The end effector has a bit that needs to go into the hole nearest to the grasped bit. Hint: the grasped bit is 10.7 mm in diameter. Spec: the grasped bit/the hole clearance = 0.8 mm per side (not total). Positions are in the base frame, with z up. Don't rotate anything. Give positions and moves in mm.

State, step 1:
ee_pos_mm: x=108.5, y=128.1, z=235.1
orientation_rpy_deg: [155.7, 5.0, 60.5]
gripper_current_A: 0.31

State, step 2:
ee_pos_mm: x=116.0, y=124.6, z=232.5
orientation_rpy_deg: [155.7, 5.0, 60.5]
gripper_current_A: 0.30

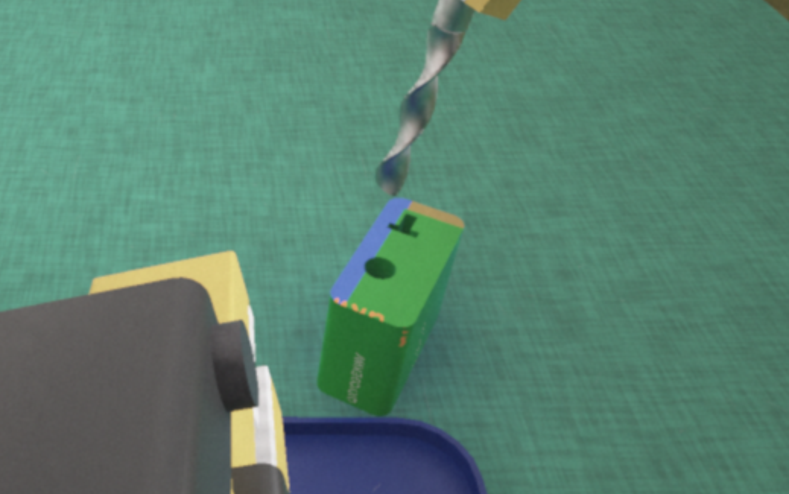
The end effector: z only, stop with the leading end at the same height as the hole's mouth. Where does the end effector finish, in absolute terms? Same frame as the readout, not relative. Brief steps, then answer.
Now at x=116.0, y=124.6, z=232.5
Move by x=0.0, y=0.0, z=-40.8
x: 116.0 + 0.0 = 116.0
y: 124.6 + 0.0 = 124.6
z: 232.5 - 40.8 = 191.7
=> x=116.0, y=124.6, z=191.7
